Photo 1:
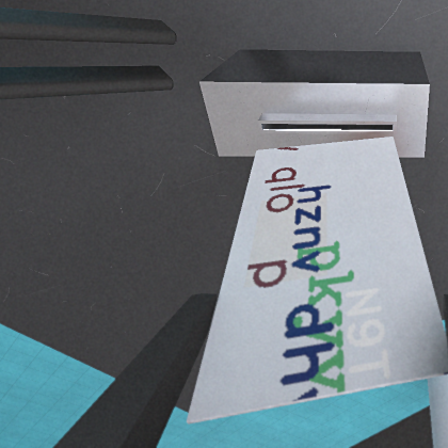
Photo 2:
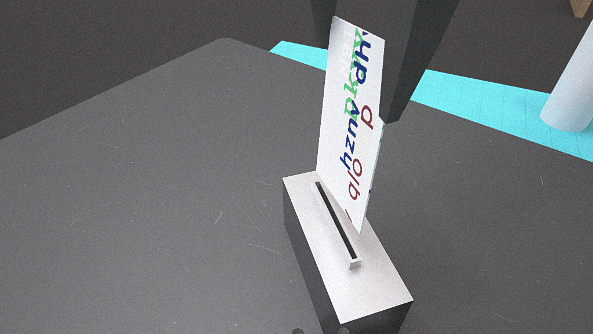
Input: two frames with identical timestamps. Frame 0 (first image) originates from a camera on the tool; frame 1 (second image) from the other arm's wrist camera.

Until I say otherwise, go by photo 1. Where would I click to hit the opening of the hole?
[328, 127]
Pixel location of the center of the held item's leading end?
[326, 143]
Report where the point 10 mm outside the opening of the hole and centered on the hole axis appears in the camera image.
[324, 139]
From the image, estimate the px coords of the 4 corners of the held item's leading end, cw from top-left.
[260, 149], [389, 136], [389, 138], [260, 151]
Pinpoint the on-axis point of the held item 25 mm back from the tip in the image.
[326, 187]
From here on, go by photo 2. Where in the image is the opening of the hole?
[334, 216]
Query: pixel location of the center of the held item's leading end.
[336, 199]
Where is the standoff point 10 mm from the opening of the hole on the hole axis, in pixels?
[335, 204]
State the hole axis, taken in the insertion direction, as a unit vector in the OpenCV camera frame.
[0.00, 0.73, 0.68]
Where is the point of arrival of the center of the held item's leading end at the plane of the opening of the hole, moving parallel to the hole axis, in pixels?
[334, 214]
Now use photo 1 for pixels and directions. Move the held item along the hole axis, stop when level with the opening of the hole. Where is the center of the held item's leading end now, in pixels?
[330, 128]
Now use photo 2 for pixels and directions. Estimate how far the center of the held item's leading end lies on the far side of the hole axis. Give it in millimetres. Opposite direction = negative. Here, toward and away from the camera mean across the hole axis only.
1.3
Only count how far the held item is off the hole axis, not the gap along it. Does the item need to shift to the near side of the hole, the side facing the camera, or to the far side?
near
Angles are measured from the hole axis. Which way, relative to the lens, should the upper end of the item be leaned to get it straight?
Toward the lens
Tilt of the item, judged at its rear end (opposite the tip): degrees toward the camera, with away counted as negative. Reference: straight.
-10°
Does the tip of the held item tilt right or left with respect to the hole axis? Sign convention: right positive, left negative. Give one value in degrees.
-1
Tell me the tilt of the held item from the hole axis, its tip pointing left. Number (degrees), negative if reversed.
1
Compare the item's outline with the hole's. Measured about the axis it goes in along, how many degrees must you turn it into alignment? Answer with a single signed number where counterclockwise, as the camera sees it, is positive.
-2 degrees
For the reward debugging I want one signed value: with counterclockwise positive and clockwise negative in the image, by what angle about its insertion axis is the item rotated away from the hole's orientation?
2°
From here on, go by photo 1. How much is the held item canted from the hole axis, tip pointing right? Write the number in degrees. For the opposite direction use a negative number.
-9
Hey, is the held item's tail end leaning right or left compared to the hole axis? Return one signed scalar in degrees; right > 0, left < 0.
9
